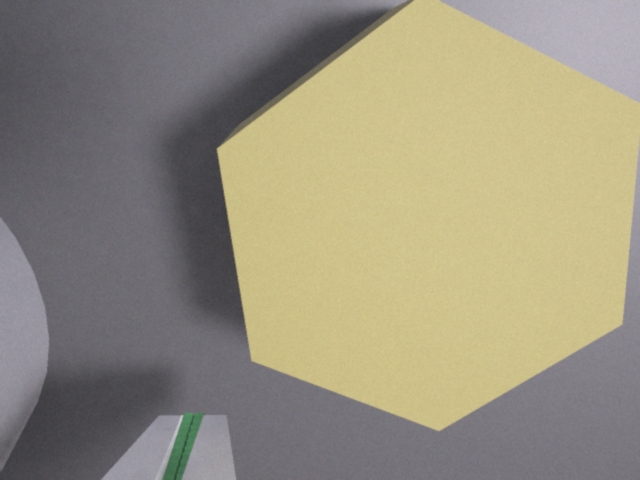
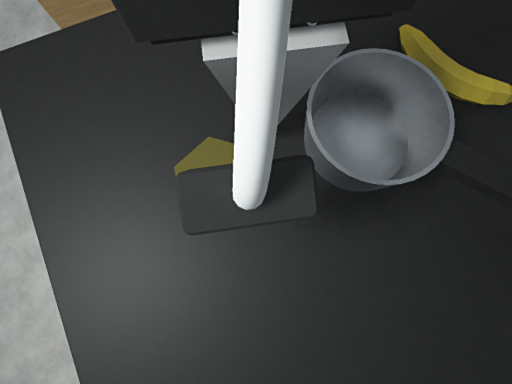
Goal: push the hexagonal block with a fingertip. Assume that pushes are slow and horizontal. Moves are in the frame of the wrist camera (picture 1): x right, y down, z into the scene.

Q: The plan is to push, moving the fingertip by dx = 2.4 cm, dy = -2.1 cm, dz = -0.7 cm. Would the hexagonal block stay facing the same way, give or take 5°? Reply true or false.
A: true

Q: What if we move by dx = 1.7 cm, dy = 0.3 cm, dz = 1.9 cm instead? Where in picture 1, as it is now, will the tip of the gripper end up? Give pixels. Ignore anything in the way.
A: (289, 413)

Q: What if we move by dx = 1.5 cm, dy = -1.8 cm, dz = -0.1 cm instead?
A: (272, 338)

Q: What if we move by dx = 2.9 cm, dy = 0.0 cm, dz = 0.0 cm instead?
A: (341, 429)

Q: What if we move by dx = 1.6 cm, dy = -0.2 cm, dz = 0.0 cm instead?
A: (278, 419)

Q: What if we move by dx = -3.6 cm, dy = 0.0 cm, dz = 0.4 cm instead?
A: (26, 422)

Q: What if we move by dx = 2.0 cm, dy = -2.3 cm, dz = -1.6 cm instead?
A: (291, 326)
